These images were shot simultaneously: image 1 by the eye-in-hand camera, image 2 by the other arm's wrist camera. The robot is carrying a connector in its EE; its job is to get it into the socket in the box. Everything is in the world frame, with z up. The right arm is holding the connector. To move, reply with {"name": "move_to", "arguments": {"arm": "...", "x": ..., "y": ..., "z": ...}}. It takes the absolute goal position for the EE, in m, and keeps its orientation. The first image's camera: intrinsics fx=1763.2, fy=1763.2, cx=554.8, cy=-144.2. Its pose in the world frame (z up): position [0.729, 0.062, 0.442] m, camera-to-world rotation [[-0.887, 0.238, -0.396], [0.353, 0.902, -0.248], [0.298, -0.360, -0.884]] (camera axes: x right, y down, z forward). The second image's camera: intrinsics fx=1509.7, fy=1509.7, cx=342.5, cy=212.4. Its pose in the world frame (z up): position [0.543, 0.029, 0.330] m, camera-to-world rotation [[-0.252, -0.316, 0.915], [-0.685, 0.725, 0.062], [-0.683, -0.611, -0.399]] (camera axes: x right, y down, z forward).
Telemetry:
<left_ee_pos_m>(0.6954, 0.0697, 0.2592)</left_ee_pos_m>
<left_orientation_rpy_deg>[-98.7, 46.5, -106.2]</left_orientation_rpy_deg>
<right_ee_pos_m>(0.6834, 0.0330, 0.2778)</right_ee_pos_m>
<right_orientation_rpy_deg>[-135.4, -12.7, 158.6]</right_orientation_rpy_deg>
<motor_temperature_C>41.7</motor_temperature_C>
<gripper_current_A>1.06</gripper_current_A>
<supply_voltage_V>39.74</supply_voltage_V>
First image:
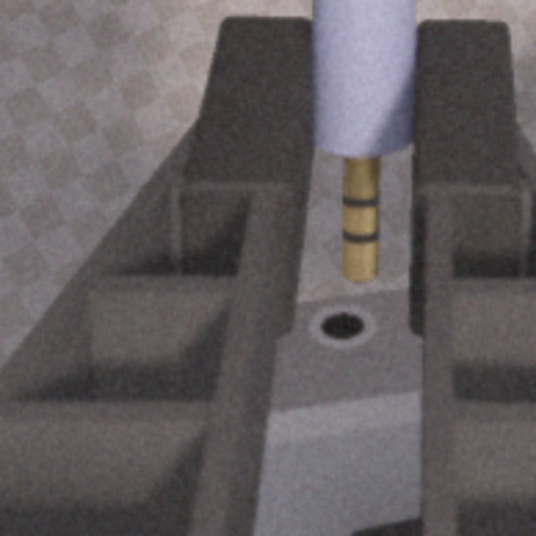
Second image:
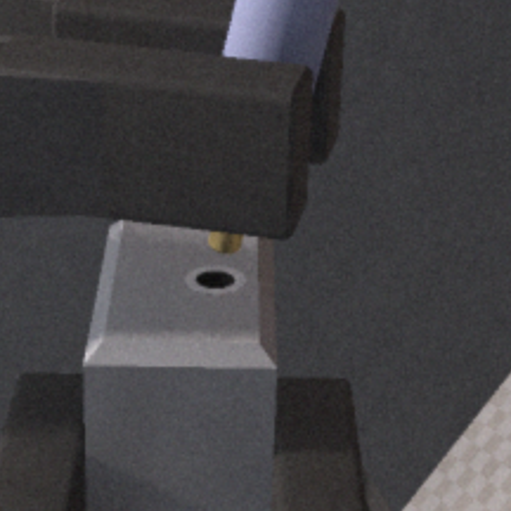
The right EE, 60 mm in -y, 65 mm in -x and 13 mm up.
{"name": "move_to", "arguments": {"arm": "right", "x": 0.6184, "y": -0.0270, "z": 0.2908}}

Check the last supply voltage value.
39.74 V
